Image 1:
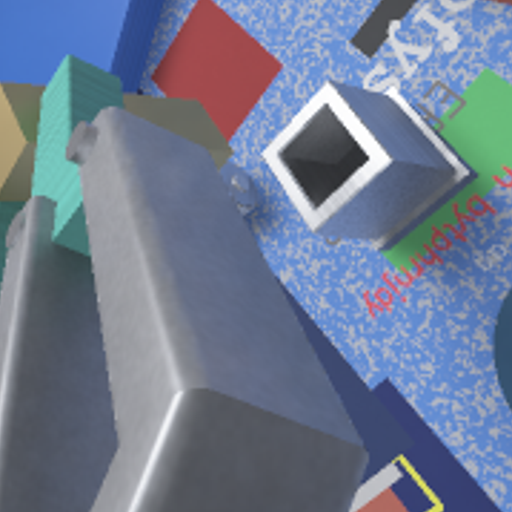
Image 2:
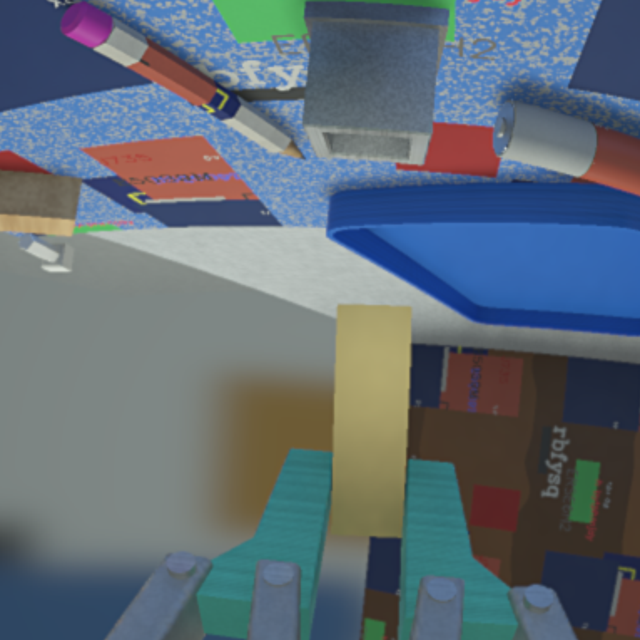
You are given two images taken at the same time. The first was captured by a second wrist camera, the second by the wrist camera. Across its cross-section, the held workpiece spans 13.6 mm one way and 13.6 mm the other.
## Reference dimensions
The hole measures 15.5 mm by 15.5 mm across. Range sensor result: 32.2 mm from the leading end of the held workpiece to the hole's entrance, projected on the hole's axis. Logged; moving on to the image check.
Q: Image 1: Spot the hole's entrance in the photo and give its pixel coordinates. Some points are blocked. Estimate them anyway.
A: (320, 156)

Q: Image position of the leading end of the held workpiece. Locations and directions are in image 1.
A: (196, 150)

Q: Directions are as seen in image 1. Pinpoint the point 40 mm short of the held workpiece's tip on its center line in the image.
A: (14, 142)

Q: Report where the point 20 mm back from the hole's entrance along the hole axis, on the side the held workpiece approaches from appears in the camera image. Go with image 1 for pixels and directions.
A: (252, 143)

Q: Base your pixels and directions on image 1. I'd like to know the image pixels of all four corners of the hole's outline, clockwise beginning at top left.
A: (325, 104), (367, 158), (314, 208), (278, 154)

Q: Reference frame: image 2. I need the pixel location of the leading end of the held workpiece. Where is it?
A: (374, 307)

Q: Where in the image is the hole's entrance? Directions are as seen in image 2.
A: (368, 146)

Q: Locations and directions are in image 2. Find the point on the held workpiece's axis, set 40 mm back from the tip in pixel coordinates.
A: (367, 510)

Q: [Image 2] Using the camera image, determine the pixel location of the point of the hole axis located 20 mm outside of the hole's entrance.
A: (360, 244)

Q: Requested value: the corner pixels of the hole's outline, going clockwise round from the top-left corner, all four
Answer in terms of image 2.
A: (324, 133), (409, 139), (406, 159), (331, 154)

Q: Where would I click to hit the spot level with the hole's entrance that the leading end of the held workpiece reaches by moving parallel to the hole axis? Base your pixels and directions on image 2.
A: (388, 147)

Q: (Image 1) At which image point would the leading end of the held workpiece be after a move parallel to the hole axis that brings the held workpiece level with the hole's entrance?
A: (308, 169)

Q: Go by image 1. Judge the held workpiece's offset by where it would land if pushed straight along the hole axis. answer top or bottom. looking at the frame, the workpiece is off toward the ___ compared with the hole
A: bottom

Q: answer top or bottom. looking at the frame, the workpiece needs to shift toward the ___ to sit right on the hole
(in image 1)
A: top

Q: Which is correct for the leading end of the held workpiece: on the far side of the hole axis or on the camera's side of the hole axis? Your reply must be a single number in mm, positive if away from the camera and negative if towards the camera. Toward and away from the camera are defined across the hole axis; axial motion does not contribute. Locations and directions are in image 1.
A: 2.2

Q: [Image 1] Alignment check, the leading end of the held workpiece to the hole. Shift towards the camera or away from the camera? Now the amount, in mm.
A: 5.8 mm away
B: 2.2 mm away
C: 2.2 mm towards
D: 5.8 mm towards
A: C

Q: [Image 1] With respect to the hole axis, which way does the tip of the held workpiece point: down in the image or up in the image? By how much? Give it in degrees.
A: Up, 5°

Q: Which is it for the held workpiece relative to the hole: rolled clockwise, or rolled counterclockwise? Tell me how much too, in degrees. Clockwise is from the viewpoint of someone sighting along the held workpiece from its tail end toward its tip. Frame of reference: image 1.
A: 0°

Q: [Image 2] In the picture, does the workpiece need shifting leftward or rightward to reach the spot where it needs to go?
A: It needs shifting leftward.

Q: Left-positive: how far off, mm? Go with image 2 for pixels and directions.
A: -3.9 mm
